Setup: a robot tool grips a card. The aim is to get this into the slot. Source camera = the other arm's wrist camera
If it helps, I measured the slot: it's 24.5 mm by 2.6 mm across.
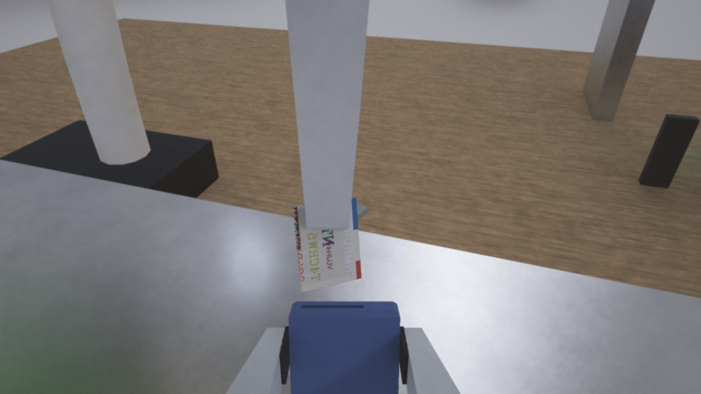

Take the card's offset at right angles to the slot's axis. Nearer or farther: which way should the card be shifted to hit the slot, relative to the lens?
Farther

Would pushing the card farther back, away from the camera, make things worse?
No

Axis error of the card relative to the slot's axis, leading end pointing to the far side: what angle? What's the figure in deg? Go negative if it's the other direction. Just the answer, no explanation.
-0.5

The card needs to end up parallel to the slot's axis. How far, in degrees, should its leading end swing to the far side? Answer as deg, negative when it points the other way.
0.5

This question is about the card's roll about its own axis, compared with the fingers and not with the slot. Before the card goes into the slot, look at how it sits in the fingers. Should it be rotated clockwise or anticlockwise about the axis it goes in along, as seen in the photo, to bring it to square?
It should be rotated clockwise.

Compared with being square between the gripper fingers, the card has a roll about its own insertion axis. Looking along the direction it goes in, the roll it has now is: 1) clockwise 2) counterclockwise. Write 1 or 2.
2
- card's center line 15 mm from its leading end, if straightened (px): [331, 246]
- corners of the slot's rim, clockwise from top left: [301, 305], [363, 305], [363, 308], [301, 308]
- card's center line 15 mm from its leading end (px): [328, 246]
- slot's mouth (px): [332, 306]
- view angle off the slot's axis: 64.3 deg
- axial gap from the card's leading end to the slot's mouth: 11.8 mm
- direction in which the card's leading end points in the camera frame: [0.07, 0.98, 0.19]
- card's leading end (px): [331, 284]

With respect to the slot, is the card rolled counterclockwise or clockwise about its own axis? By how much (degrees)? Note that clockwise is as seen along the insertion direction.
24.7 deg counterclockwise

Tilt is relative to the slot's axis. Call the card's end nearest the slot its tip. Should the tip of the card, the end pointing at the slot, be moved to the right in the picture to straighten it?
No

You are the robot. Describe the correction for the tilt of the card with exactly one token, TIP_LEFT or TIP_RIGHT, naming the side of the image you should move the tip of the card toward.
TIP_LEFT
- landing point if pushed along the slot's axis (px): [332, 313]
